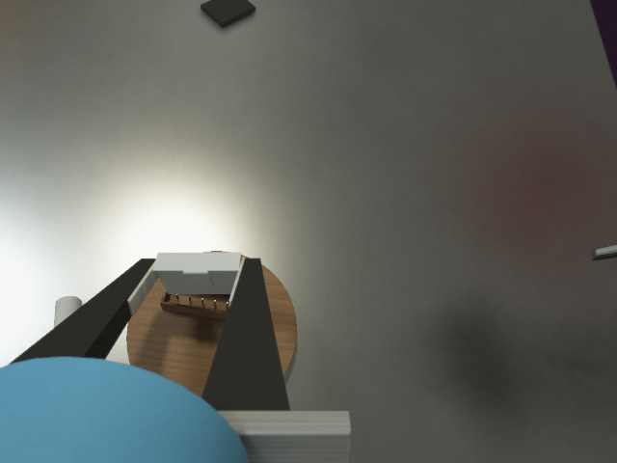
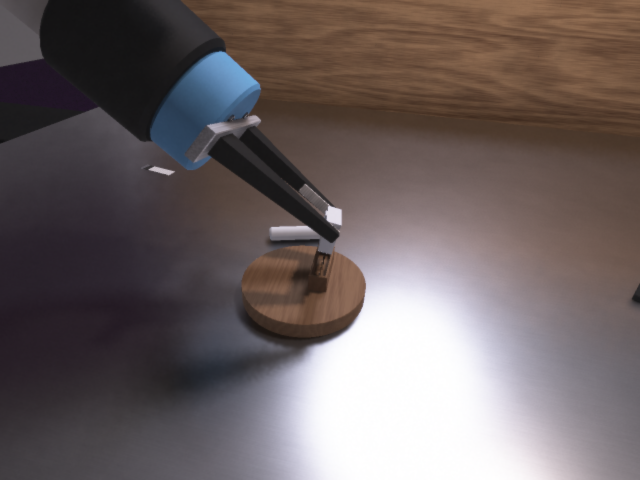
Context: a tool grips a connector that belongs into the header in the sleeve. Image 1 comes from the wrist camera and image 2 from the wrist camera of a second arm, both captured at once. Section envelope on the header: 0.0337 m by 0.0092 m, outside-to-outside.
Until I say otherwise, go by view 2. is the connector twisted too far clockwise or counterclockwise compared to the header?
counterclockwise
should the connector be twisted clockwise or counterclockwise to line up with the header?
clockwise
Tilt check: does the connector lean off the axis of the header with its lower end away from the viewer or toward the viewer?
Toward
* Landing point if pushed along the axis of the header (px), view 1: (207, 295)
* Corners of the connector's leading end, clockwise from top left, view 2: (320, 233), (332, 236), (331, 254), (317, 251)
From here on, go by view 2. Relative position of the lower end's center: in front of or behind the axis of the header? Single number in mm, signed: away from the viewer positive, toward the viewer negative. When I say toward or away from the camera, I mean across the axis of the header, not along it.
-2.2
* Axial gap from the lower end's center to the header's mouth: 14.6 mm
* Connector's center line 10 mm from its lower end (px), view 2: (330, 229)
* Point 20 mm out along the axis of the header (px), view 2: (323, 234)
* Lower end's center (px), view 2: (325, 243)
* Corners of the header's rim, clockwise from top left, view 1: (168, 282), (239, 294), (235, 312), (163, 301)
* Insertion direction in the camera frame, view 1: [-0.23, 0.42, 0.88]
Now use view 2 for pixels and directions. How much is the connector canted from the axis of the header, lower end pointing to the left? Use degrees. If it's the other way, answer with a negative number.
13
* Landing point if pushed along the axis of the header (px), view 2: (324, 262)
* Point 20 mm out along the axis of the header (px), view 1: (201, 285)
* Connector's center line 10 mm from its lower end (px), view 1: (202, 273)
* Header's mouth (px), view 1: (202, 297)
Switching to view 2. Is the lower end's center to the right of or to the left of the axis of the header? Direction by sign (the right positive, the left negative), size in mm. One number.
1.4
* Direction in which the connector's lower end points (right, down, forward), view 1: [0.00, 0.62, 0.78]
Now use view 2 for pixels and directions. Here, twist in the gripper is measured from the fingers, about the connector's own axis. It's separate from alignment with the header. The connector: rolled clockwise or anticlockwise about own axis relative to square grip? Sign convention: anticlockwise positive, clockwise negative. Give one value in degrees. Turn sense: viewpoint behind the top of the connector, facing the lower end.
0
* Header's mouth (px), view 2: (322, 259)
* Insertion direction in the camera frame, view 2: [-0.04, 0.84, 0.54]
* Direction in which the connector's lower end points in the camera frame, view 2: [-0.28, 0.90, 0.34]
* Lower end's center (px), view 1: (207, 285)
